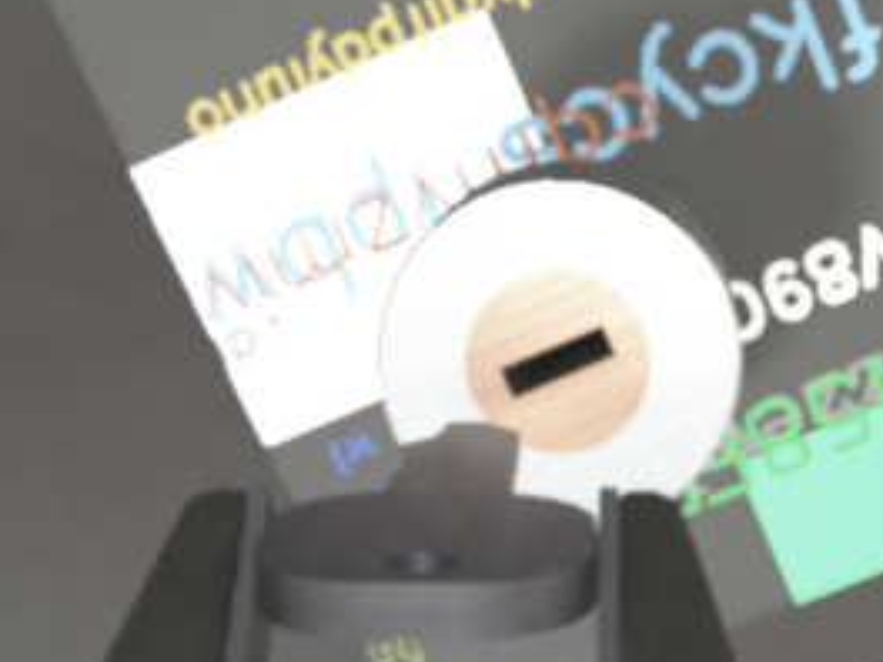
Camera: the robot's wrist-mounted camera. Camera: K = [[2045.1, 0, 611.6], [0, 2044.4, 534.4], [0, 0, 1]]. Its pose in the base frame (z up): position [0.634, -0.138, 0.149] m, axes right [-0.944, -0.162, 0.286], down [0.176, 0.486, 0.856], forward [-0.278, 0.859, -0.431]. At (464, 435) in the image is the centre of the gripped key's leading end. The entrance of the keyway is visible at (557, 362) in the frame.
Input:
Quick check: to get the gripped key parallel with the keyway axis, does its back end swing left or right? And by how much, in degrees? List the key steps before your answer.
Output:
Tip at (464, 435)
30 mm back along its center line: (431, 558)
If it were straight, that would be at (406, 554)
The difference has a component of 23.9 px right
At about 17.93 px/mm, that's 23.9 / 17.93 = 1.3 mm
Its back end leans asin(1.3 / 30) = 2° that way, so its tip points left
Answer: left, 2°

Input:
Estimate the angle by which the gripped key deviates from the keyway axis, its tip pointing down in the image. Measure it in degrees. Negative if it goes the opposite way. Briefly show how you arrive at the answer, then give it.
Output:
Tip at (464, 435)
30 mm back along its center line: (431, 558)
If it were straight, that would be at (406, 554)
The difference has a component of 4.4 px down in the image
At about 17.29 px/mm, that's 4.4 / 17.29 = 0.3 mm
Its back end leans asin(0.3 / 30) = 1° that way, so its tip points up in the image
Answer: -1

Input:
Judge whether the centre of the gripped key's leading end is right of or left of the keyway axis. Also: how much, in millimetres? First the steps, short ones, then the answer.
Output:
Tip at (464, 435), keyway at (557, 362)
Gap along the axis ≈ 9.5 mm
Pushed straight in, it lands at (478, 407)
Its miss has a component of 80.2 px left
Scale that way ≈ 13.51 px/mm
Offset = 80.2 / 13.51 = 5.9 mm
Answer: left, 5.9 mm

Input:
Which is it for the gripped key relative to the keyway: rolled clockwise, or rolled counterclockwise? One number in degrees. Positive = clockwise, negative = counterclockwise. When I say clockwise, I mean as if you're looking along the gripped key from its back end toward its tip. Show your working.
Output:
Across its tip, its midline runs from (447, 435) to (481, 435)
Matched to the keyway, that would run from (449, 441) to (479, 428)
So it's rolled about 24° clockwise
Answer: 24

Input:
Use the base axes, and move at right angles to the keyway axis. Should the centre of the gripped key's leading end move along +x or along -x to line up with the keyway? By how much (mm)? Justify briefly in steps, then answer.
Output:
Move right ≈ 5.9 mm, along [-0.93, -0.19, 0.31]
Move down in the image ≈ -3.4 mm, along [0.10, 0.70, 0.71]
x: 5.9 × -0.93 + -3.4 × 0.1 = -5.8 mm
Answer: -x, 5.8 mm

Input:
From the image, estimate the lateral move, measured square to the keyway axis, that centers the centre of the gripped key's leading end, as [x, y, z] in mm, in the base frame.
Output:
[-5.9, -3.5, -0.6]

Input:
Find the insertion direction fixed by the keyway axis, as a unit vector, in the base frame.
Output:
[-0.35, 0.69, -0.63]

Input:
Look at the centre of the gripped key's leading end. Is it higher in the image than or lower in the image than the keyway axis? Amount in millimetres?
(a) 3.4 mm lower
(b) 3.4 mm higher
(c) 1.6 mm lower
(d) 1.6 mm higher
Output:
a
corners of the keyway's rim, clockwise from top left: (498, 368), (602, 324), (616, 355), (513, 399)
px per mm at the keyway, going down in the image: 13.4
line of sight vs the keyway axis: 11°
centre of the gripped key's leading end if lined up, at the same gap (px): (549, 387)
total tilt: 3°
